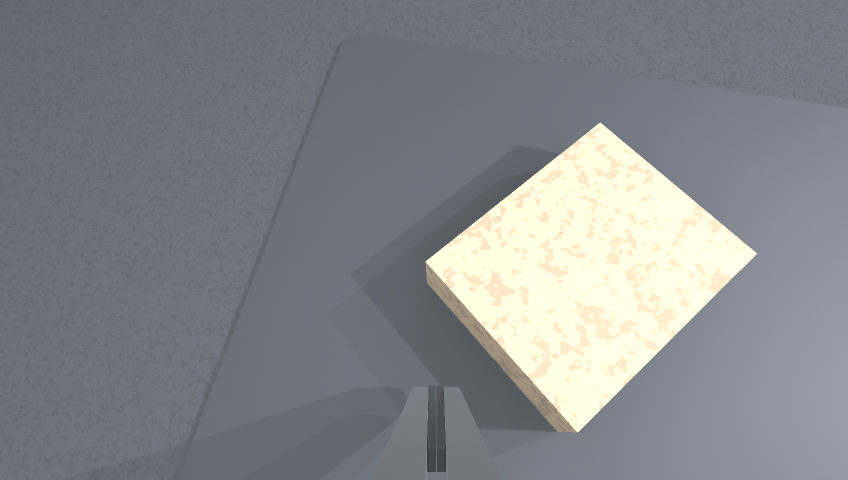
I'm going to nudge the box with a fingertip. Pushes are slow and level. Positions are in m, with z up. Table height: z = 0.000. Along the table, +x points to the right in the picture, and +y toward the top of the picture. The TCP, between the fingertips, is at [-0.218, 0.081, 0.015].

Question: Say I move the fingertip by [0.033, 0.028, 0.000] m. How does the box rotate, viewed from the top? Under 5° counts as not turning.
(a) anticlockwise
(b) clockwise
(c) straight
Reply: c
